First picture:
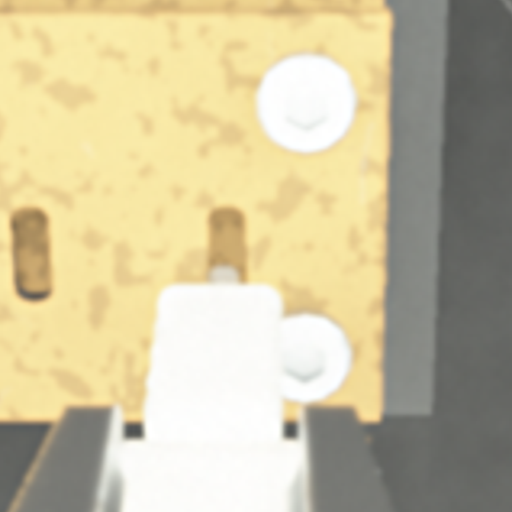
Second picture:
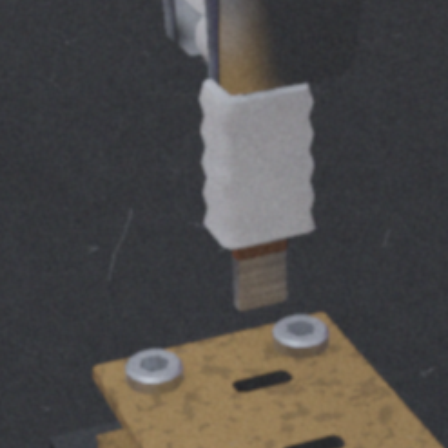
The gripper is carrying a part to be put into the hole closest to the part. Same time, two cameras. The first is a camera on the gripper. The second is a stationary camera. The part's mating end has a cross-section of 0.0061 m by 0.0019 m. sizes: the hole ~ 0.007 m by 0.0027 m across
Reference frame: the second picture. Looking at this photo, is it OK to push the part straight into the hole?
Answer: Yes. It's lined up and straight, so slide it straight in.
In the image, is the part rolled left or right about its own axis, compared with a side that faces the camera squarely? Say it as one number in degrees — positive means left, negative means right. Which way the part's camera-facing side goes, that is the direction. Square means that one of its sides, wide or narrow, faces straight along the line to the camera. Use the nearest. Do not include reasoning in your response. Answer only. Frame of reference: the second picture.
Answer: -22.6
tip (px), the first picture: (224, 310)
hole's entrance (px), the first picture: (227, 254)
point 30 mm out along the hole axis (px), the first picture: (216, 442)
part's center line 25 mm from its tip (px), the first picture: (214, 483)
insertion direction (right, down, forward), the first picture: [0.00, -0.46, 0.89]
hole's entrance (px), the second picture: (262, 381)
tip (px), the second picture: (261, 301)
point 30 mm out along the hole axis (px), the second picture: (256, 139)
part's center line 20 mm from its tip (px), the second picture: (256, 137)
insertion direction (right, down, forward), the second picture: [0.04, 0.95, 0.32]
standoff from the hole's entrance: 10.2 mm
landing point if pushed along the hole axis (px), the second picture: (263, 381)
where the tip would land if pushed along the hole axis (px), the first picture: (227, 255)
